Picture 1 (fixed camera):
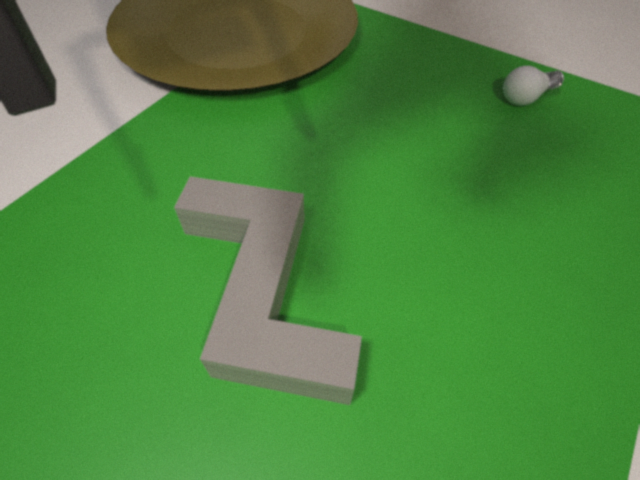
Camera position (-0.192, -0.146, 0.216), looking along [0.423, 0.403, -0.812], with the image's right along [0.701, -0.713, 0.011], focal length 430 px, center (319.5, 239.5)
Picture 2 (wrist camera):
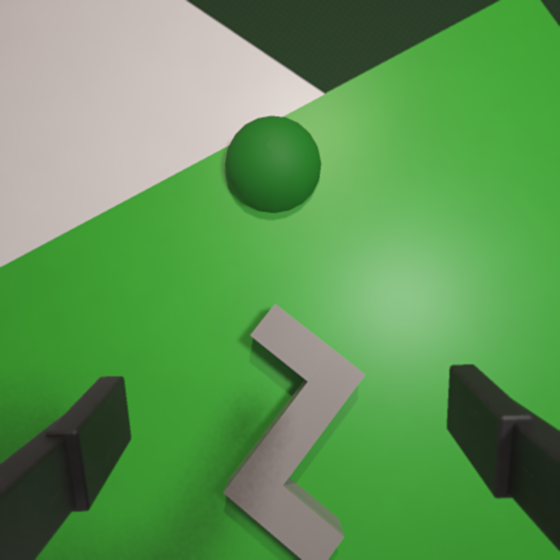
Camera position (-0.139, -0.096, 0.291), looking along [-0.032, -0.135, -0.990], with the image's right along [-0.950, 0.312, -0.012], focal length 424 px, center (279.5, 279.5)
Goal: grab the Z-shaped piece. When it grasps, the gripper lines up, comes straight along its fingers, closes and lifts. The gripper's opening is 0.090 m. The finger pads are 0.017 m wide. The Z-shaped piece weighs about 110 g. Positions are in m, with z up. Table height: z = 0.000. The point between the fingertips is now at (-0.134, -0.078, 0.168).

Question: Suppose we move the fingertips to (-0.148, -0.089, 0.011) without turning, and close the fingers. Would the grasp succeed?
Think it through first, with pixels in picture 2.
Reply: Open fingertips: (233, 346) and (371, 342)
Their height above the table: 0.011 m
Way in: clear.
The fingers overlap it by 0.018 m from their tips.
Width at the pads: 0.062 m
Once gripped, the pads press on it head-on.
Weight: about 110 g
Center of mass: (295, 428)
The pads can hold that.
Answer: Yes

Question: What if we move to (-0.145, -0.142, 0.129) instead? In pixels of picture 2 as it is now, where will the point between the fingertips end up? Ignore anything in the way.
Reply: (262, 221)

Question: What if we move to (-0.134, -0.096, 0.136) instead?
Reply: (272, 343)

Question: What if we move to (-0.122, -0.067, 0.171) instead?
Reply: (258, 458)

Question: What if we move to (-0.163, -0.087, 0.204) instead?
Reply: (408, 344)
